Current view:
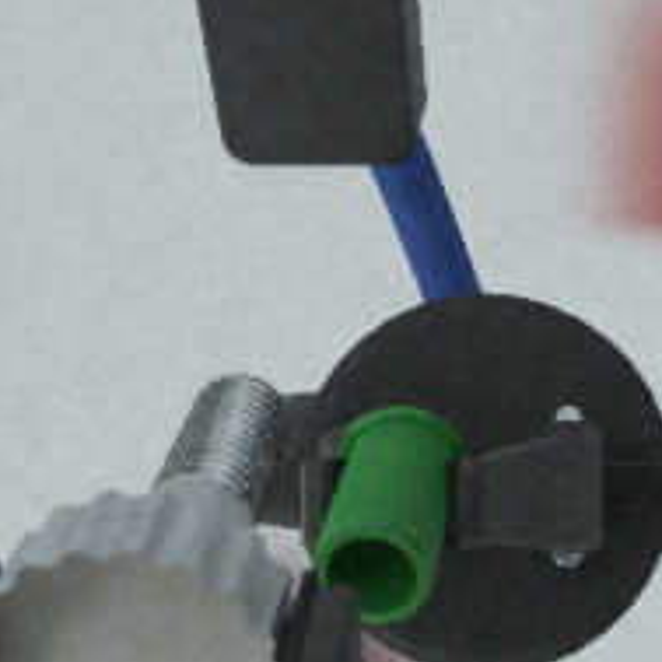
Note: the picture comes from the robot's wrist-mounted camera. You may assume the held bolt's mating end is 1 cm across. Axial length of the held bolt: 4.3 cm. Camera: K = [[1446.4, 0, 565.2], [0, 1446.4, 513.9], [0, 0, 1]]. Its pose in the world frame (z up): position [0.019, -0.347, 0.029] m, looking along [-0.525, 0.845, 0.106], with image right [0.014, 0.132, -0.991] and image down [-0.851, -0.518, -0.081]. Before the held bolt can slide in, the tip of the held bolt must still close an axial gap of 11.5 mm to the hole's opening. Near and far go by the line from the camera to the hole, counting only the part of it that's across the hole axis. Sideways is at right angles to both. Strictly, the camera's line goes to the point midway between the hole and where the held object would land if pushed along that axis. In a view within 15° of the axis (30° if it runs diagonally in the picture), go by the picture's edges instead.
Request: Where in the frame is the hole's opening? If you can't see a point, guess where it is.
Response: (371, 576)

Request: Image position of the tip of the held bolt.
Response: (243, 414)

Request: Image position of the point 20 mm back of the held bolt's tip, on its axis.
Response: (198, 521)

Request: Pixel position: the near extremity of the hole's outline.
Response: (386, 540)

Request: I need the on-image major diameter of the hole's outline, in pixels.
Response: 92

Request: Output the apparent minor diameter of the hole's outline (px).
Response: 75

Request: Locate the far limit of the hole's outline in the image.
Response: (357, 610)

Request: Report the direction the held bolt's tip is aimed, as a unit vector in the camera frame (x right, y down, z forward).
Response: [0.01, -0.53, 0.85]

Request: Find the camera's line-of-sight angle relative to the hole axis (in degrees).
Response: 36

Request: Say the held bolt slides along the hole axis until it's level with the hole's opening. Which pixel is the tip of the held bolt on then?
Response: (269, 364)

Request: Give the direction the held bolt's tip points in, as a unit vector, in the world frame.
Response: [0.01, 0.99, 0.12]

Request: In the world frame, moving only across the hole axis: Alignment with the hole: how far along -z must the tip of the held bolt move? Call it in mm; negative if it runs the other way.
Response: 9

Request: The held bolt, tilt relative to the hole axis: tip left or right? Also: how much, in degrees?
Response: 2° left

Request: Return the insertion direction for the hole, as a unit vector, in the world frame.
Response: [0.00, 1.00, 0.08]

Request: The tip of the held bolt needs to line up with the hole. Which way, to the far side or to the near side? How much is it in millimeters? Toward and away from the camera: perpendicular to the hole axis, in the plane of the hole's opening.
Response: 21 mm to the far side

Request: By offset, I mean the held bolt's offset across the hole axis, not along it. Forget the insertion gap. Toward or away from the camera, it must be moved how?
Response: Away from the camera
